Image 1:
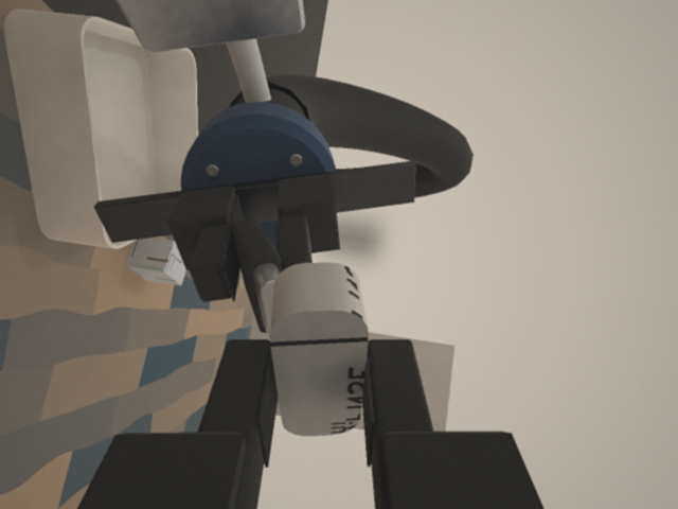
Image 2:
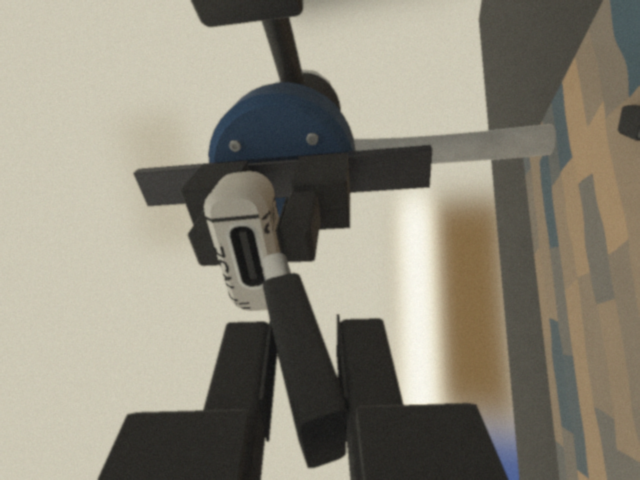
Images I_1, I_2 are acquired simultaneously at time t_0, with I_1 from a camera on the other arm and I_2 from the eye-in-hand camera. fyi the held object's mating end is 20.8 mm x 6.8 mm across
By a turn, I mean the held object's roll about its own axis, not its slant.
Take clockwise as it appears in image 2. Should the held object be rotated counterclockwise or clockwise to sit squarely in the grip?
Clockwise

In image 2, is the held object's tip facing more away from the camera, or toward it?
Away

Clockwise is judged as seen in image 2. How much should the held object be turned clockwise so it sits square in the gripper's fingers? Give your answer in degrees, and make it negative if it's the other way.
+2
